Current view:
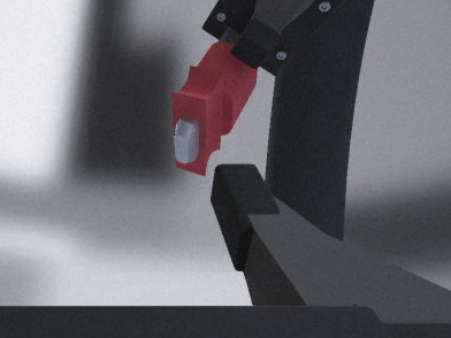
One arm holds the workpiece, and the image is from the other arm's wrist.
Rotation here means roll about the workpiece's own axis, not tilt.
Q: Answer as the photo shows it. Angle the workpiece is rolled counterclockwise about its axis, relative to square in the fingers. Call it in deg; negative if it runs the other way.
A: +27.7
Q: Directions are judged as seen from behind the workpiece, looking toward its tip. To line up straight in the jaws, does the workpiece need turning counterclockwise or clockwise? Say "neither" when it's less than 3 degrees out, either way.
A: counterclockwise
